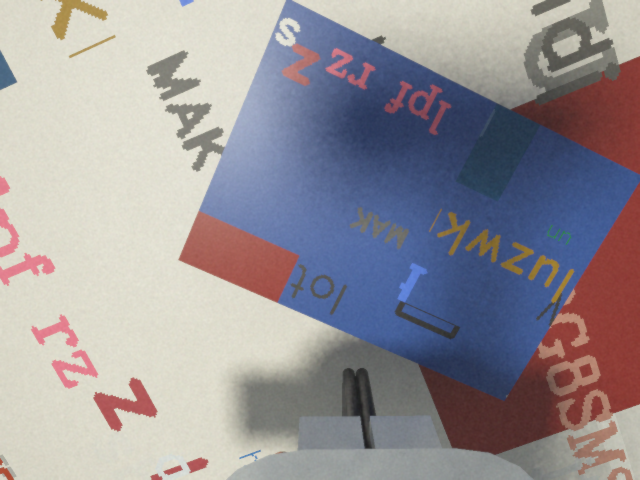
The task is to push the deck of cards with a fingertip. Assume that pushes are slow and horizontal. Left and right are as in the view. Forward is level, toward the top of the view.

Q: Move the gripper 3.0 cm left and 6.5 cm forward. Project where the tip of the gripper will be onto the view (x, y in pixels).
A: (242, 182)

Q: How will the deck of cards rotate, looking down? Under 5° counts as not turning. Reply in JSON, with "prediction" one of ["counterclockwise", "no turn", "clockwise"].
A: {"prediction": "clockwise"}

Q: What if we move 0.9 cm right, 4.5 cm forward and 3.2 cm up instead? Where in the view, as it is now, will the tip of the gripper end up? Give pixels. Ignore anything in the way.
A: (411, 298)
